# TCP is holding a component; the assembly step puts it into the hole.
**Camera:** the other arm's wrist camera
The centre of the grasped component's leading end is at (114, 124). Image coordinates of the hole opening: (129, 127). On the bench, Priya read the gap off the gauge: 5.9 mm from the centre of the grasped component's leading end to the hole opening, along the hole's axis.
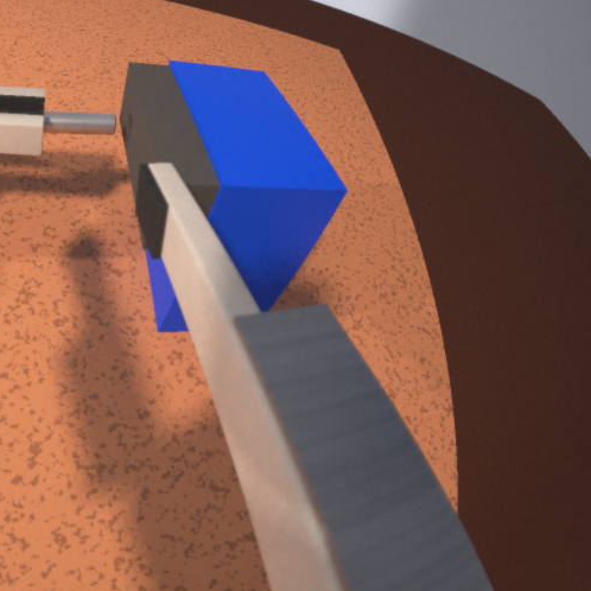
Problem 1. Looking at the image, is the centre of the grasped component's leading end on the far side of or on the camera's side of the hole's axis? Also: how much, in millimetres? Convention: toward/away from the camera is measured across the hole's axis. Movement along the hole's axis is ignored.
Unclear from this view: probably between 2 mm to the camera's side and 9 mm to the far side. I'd look again from closer, or from another side.
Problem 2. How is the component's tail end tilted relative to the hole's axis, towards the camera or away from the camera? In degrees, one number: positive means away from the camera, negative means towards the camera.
1.3
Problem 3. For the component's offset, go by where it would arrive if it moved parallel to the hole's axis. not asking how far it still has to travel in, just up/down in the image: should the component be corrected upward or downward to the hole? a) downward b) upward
a
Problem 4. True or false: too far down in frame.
False
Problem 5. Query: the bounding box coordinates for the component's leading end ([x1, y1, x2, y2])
[113, 115, 116, 133]
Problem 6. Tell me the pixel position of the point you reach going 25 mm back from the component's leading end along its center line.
(51, 122)
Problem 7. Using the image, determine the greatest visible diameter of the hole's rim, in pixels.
22 px
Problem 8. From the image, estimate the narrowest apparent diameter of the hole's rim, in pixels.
4 px
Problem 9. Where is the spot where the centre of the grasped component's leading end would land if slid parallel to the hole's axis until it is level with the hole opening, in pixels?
(129, 125)
